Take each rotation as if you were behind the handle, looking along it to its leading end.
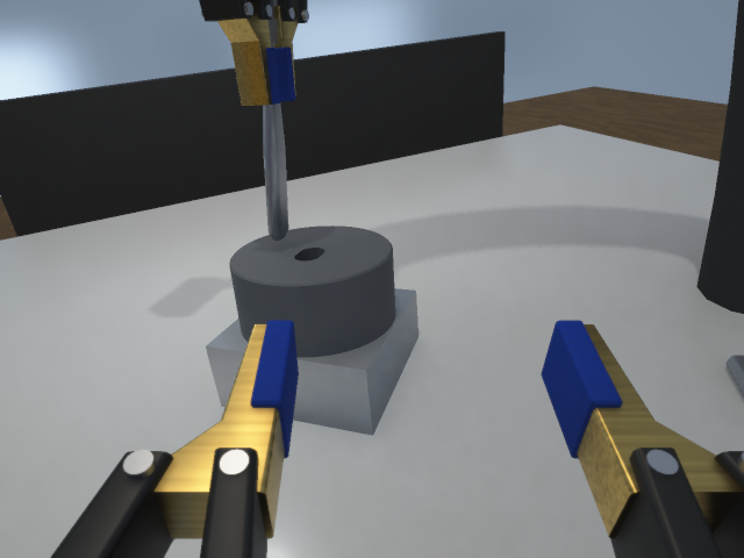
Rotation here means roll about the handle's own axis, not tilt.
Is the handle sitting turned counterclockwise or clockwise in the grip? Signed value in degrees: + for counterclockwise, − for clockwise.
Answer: -2
